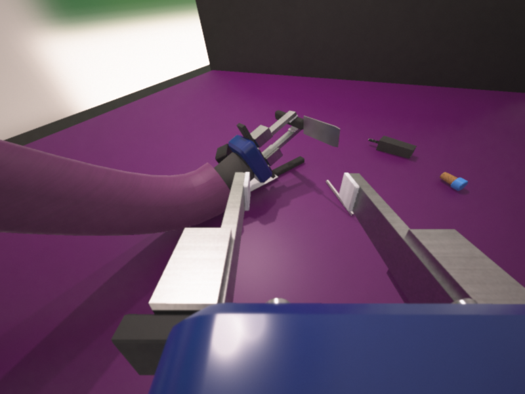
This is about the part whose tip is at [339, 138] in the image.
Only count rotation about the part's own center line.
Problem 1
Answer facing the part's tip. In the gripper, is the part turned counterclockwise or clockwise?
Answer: Clockwise

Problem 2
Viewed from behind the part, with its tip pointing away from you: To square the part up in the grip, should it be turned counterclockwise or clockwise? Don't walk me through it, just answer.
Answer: Clockwise

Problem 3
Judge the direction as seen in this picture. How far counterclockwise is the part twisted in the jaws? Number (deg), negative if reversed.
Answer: -20
